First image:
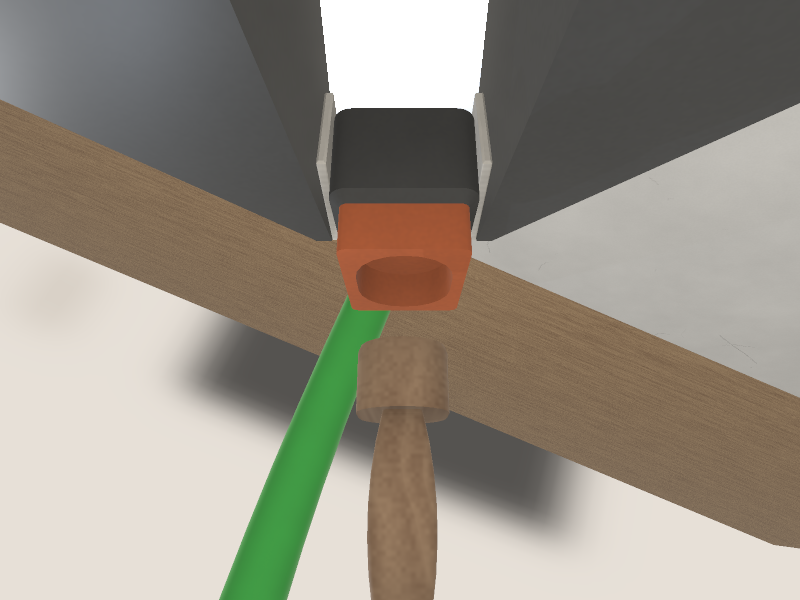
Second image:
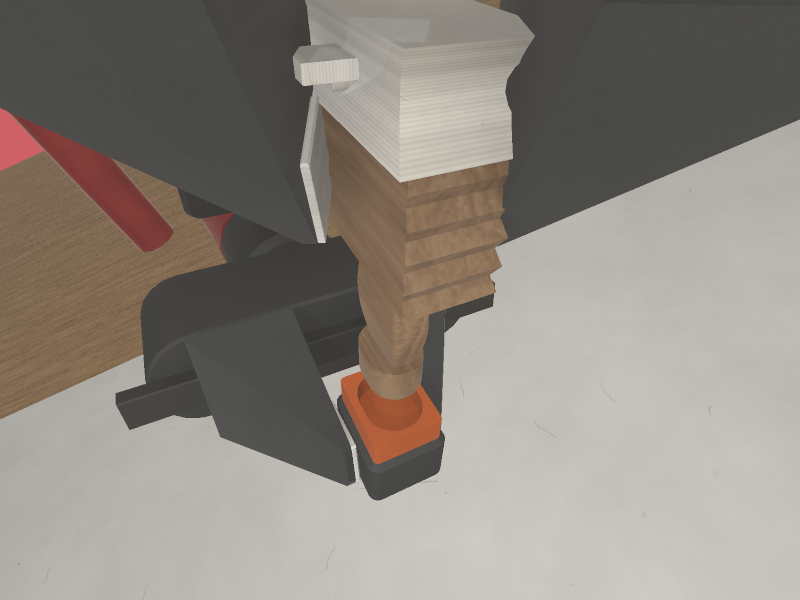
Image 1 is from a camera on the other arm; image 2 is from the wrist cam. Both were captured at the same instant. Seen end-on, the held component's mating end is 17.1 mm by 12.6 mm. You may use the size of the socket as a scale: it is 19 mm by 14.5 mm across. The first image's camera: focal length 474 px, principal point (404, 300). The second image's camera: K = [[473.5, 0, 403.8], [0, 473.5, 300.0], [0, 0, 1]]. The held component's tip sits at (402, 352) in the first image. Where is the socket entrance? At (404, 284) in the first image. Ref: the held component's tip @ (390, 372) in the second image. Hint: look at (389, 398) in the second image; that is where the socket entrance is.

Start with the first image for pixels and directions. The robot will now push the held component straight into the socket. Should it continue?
Yes. It's lined up and straight, so push it straight in.
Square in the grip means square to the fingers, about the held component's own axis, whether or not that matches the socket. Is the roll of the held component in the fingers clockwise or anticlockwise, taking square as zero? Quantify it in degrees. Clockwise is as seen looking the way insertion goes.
anticlockwise, 27°
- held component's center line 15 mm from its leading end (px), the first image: (402, 460)
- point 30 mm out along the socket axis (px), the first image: (404, 494)
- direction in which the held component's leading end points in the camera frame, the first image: [0.00, -0.93, 0.37]
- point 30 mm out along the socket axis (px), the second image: (391, 311)
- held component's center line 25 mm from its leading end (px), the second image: (391, 291)
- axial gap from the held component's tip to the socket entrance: 11 mm
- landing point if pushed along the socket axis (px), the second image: (389, 400)
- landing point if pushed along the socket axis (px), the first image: (402, 285)
